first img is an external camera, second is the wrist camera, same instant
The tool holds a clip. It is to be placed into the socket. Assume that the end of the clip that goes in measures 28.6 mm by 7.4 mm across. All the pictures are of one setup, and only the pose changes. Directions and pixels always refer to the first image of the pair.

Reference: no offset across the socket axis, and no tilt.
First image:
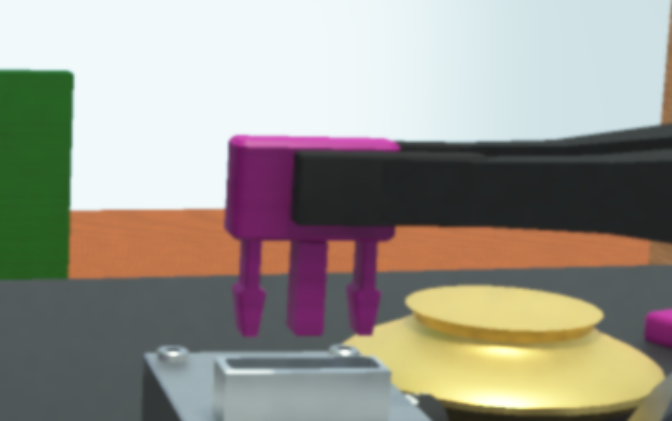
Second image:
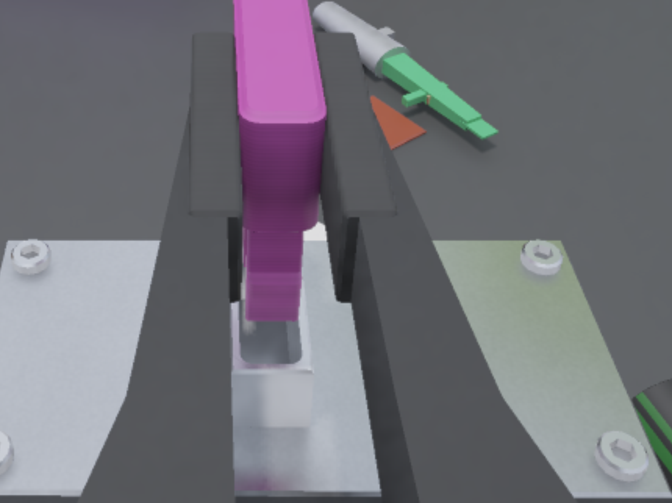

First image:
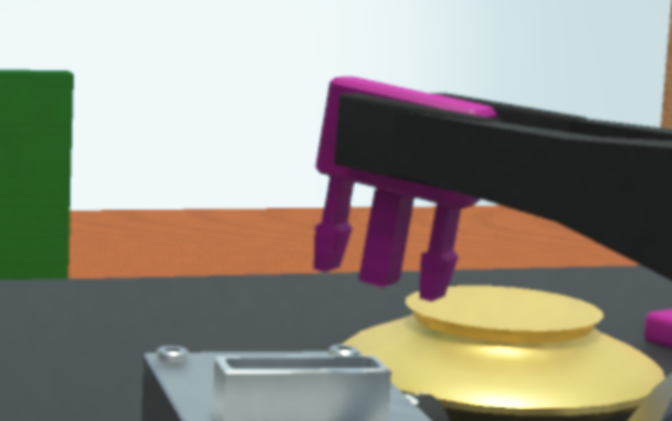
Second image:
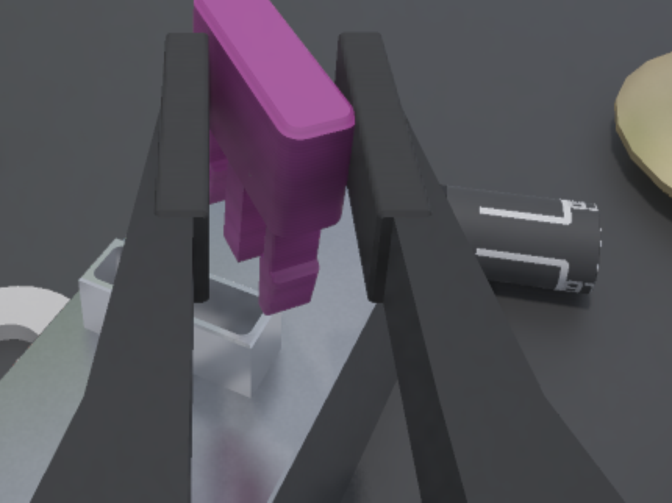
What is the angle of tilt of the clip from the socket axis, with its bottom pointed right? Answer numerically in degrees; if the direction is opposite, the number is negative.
-6
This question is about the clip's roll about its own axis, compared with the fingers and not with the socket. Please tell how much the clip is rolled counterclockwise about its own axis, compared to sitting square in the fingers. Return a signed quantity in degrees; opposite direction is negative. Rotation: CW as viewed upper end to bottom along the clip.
22
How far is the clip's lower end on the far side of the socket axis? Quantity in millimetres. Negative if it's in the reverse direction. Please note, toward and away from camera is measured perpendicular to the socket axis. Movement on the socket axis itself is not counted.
3
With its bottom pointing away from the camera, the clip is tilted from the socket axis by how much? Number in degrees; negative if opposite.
2
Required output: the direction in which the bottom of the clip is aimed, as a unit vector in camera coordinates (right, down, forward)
[-0.16, 0.96, 0.21]

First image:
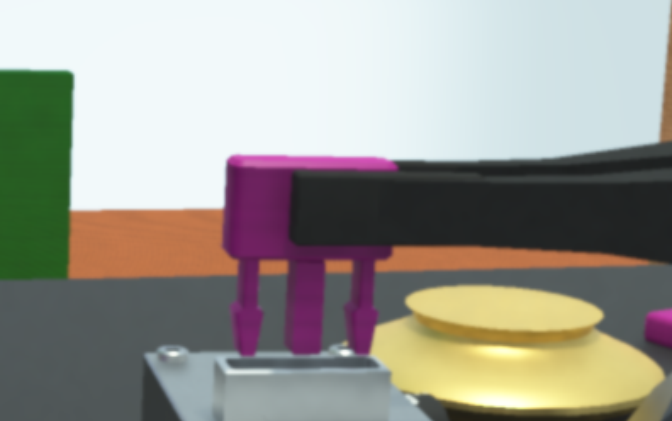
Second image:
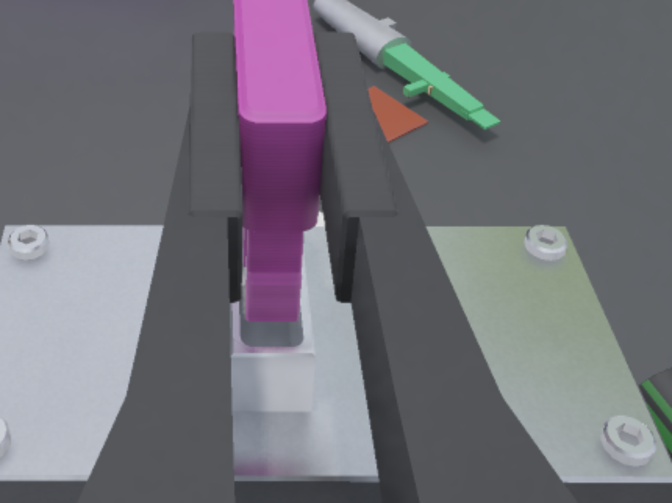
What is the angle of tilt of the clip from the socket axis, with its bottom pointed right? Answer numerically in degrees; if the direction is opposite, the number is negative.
0
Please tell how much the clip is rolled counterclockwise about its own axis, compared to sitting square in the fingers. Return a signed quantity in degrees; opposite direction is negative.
0
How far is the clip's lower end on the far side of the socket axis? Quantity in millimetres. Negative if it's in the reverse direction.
0
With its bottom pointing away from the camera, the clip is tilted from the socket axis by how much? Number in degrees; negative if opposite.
0
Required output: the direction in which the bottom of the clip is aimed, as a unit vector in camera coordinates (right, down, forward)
[-0.05, 0.98, 0.18]

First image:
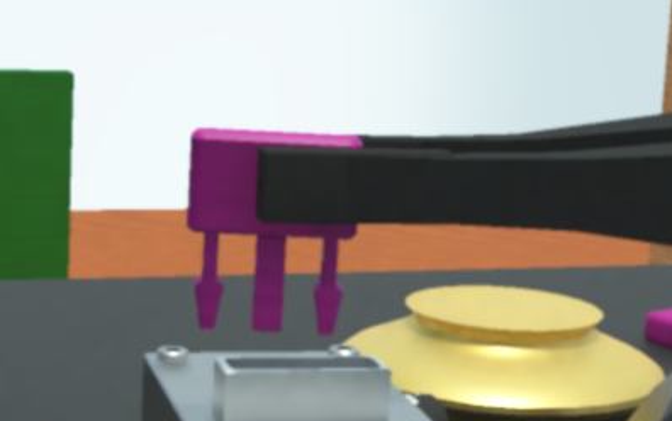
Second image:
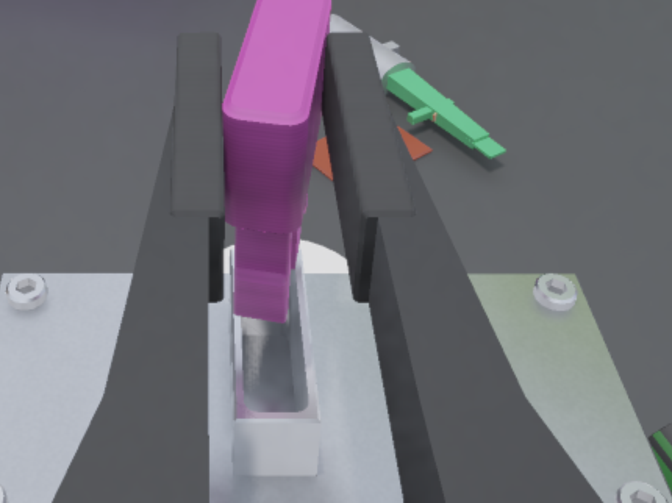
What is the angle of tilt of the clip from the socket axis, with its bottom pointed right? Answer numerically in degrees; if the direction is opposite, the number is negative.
0
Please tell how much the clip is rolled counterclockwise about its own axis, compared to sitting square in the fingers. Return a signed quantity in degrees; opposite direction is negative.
-12
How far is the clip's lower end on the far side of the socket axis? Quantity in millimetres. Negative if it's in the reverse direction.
-1
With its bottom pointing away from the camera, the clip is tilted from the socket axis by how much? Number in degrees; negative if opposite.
0
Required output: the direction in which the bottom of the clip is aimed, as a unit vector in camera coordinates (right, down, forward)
[-0.06, 0.98, 0.18]

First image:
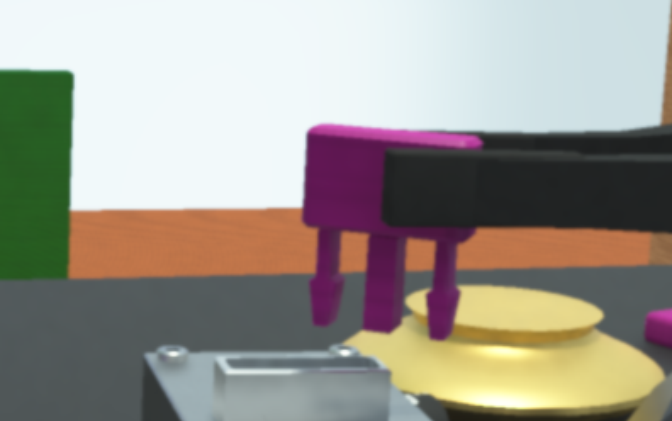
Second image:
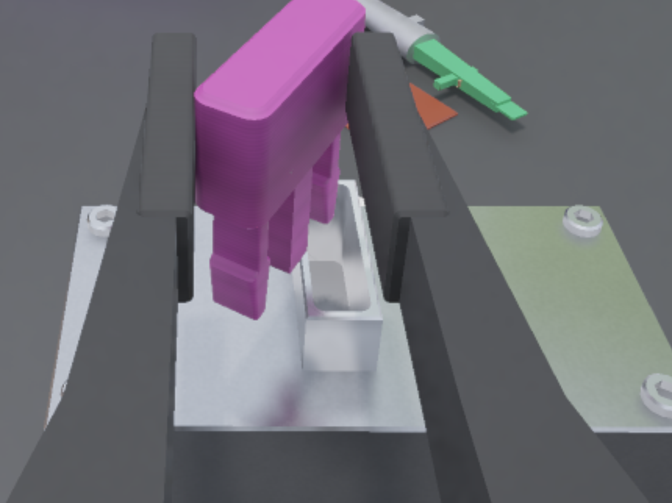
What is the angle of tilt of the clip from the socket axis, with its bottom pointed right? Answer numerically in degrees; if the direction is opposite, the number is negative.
0
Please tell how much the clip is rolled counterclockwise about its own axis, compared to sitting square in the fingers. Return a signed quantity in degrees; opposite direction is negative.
-31
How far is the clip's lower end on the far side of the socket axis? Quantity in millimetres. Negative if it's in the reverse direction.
-7
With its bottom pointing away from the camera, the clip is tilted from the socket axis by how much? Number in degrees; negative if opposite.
0
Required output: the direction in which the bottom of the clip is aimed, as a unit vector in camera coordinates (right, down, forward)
[-0.05, 0.98, 0.18]
